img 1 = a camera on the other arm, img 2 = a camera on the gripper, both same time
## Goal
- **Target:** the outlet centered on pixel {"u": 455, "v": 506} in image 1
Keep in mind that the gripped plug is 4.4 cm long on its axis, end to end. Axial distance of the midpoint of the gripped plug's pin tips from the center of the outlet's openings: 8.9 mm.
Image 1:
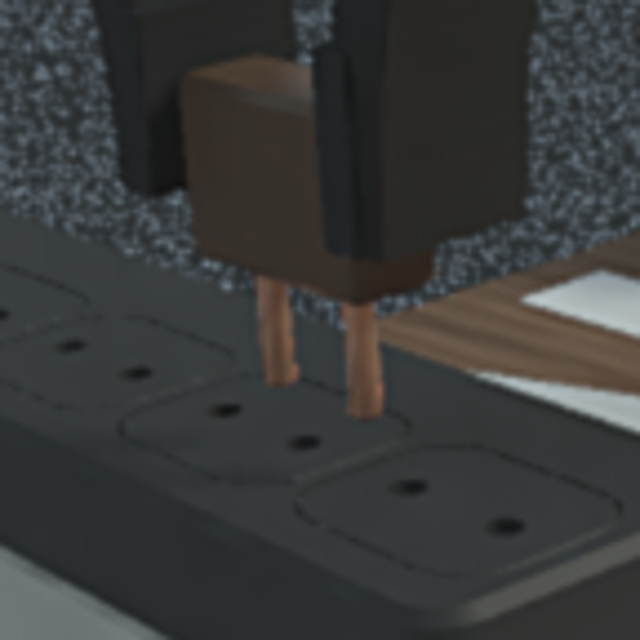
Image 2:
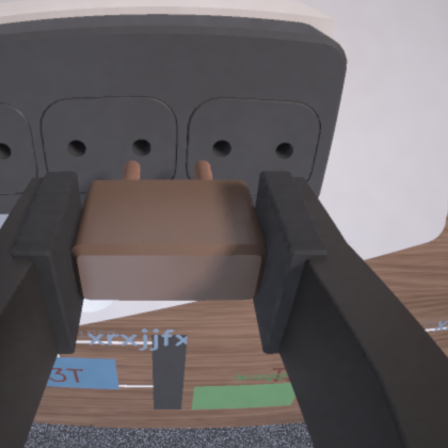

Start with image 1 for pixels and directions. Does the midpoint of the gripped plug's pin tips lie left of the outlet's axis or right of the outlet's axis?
Left
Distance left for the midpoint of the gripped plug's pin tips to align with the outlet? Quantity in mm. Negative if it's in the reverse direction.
-16
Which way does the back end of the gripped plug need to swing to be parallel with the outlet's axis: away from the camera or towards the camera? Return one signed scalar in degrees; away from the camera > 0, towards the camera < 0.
0
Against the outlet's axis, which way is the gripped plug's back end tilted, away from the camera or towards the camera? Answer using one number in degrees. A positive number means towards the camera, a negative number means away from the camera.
0
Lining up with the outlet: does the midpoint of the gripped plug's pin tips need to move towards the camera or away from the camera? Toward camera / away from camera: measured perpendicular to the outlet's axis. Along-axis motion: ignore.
Towards
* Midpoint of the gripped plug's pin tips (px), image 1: (322, 398)
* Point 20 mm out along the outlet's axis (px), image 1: (445, 361)
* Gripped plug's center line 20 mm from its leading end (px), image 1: (311, 257)
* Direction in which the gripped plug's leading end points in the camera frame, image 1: [0.10, 0.93, 0.35]
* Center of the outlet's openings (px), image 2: (253, 149)
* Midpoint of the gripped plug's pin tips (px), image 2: (167, 166)
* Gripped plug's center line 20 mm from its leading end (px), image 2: (168, 207)
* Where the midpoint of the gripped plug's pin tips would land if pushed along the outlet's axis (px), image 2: (166, 151)
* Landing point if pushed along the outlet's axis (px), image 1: (327, 459)
